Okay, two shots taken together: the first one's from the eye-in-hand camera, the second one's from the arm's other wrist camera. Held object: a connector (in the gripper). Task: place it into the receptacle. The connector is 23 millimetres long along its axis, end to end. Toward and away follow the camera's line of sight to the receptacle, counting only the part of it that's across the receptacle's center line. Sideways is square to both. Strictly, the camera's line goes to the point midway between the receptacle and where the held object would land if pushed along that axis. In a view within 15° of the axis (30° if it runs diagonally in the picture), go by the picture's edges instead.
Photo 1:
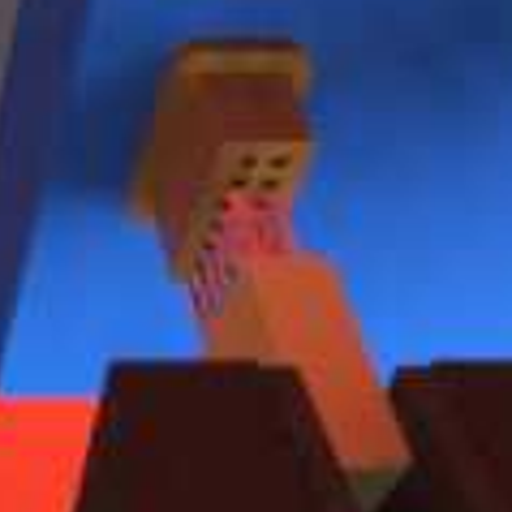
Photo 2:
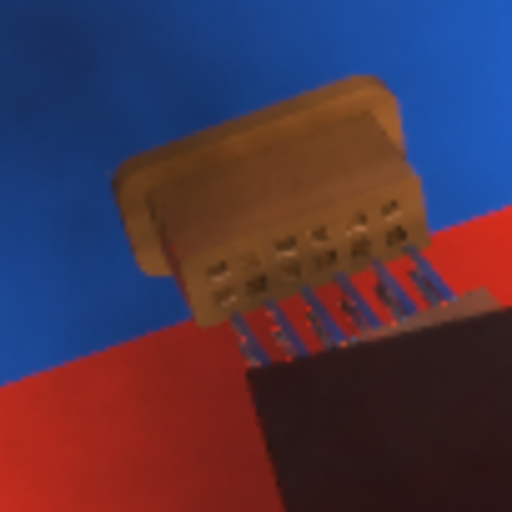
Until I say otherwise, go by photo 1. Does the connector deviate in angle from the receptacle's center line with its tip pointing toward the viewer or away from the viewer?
Toward

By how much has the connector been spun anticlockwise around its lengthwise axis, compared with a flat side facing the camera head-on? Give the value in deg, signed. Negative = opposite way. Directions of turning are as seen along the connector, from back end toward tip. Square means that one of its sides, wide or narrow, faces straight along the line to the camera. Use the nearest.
-25

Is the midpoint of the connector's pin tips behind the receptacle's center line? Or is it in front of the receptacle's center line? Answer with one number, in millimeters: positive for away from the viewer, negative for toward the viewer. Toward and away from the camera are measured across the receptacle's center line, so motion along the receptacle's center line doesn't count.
-1

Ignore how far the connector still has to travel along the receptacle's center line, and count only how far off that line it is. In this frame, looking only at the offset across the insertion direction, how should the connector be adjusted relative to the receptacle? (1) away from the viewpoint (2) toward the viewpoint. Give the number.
1

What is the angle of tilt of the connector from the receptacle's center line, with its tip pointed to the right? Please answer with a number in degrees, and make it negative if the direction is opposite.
-1
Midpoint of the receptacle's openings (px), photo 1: [240, 217]
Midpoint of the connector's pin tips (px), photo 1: [228, 242]
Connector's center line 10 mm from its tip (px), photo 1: [265, 351]
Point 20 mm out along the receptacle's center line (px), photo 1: [315, 435]
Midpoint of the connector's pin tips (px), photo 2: [324, 295]
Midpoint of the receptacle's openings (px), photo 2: [306, 254]
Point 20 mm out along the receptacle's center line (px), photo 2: [437, 468]
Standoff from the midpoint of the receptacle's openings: 3 mm
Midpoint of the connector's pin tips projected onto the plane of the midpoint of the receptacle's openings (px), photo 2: [309, 270]
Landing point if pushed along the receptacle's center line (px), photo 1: [219, 216]

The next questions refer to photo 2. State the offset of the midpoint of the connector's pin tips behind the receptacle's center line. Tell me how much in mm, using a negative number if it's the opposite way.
+2

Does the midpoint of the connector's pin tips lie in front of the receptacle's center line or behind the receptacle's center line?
Behind
